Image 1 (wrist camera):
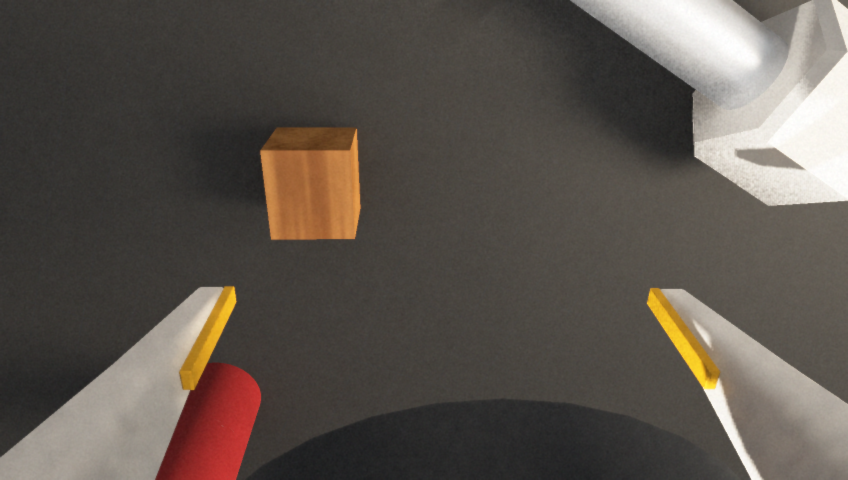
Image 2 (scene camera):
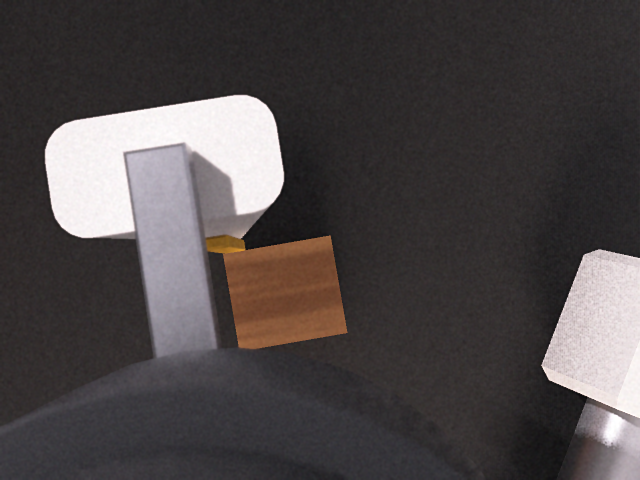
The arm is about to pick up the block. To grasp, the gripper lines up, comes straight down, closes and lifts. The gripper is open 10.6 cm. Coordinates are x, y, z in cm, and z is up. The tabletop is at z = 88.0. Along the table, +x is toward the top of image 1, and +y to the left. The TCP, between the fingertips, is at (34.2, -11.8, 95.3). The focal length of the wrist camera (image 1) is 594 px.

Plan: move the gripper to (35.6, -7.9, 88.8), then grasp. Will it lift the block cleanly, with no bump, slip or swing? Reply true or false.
true
